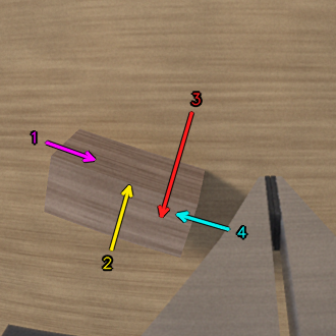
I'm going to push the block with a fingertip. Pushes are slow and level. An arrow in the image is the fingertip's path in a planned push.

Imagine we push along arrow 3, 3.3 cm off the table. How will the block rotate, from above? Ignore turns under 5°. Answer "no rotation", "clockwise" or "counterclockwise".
clockwise
